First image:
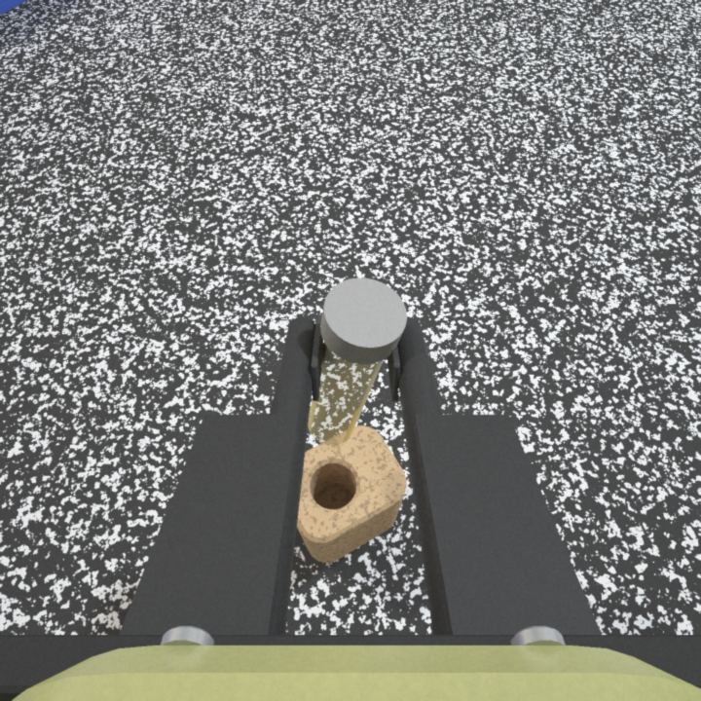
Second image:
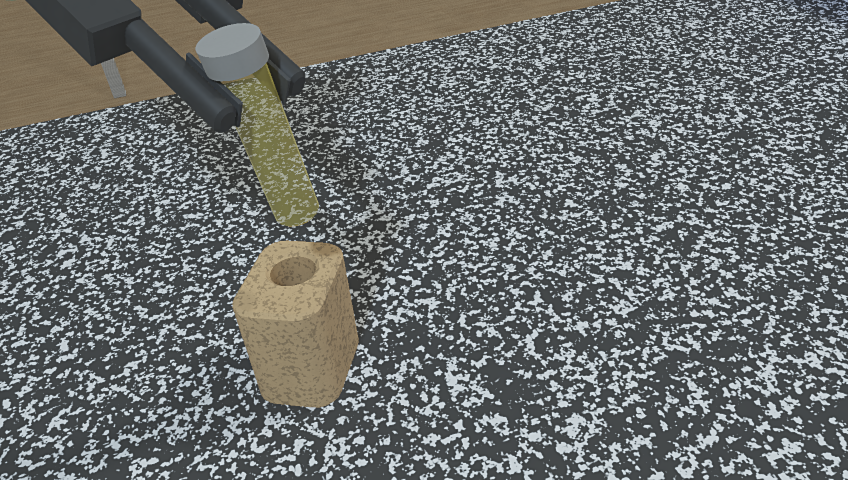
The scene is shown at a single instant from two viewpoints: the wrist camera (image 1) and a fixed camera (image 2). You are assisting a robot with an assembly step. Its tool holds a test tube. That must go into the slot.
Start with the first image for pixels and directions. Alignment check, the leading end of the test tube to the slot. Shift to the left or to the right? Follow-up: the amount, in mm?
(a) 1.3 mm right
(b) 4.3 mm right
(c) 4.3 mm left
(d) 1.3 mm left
d

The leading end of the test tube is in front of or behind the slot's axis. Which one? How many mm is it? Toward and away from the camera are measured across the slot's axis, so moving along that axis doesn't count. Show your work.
The first image: leading end at [330, 424], slot at [333, 484]
The second image: leading end at [297, 212], slot at [292, 268]
Let g be the gap along the axis, d the offset away from the first image's camera, and s the offset to the right in the first image
s ≈ 1.3 mm
In the first image it looks 20.4 mm out along the axis: 0.28 g + 0.96 d - 0.01 s = 20.4
In the second image it looks 19.2 mm out along the axis: 0.79 g - 0.48 d - 0.39 s = 19.2
Solving: g = 32.2 mm, d = 11.9 mm
Answer: Behind, 11.9 mm

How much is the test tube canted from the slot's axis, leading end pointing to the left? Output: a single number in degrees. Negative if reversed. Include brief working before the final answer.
Leading end at [330, 424]
50 mm back along its center line: [353, 352]
If it were straight, that would be at [324, 350]
The difference has a component of 28.4 px to the right
At about 3.79 px/mm, that's 28.4 / 3.79 = 7.5 mm
Its top leans asin(7.5 / 50) = 9° that way, so its leading end points to the left
Answer: +9

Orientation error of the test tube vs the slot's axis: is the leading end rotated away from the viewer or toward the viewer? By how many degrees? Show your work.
Leading end at [330, 424]
50 mm back along its center line: [353, 352]
If it were straight, that would be at [324, 350]
The difference has a component of 3.6 px toward the viewer
At about 3.25 px/mm, that's 3.6 / 3.25 = 1.1 mm
Its top leans asin(1.1 / 50) = 1° that way, so its leading end points away from the viewer
Answer: Away, 1°

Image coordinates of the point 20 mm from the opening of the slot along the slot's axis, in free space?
[331, 468]

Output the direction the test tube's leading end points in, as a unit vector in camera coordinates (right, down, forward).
[-0.15, 0.51, 0.85]

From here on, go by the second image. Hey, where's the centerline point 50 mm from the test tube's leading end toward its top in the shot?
[250, 95]

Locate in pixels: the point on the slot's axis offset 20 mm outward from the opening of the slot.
[282, 228]

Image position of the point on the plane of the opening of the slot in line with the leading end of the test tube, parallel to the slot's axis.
[312, 279]

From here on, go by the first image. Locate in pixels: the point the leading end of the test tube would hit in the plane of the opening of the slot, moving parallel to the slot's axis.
[333, 455]
